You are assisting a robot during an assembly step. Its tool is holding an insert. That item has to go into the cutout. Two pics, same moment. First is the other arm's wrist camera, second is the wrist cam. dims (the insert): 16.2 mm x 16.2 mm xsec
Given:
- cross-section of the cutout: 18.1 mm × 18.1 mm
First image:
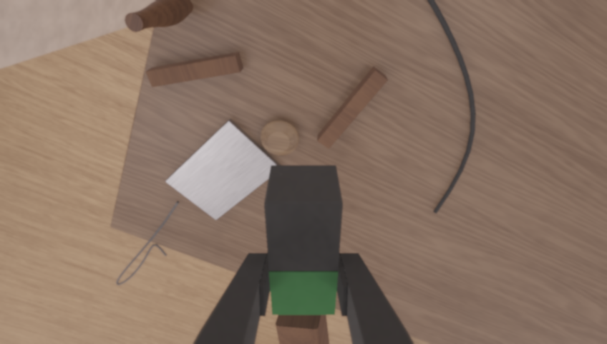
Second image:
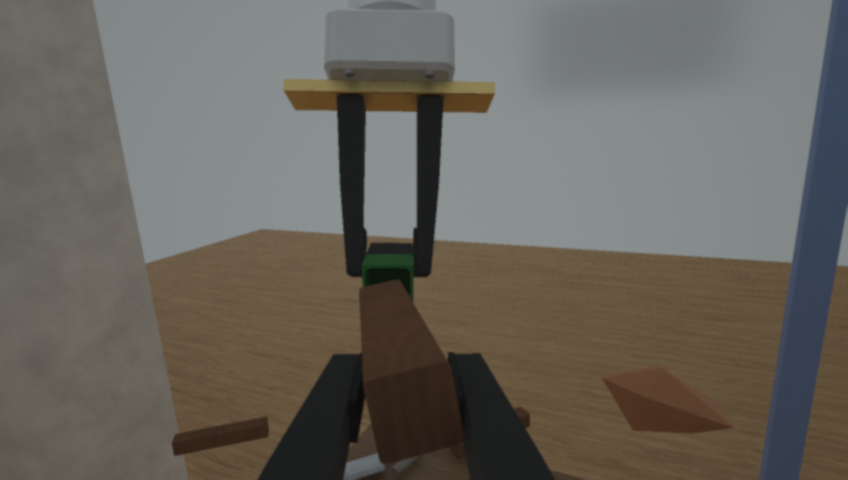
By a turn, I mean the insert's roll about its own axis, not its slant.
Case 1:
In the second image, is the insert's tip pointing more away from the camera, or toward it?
away

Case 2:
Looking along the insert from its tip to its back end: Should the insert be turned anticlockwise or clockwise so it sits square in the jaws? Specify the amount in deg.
12° anticlockwise
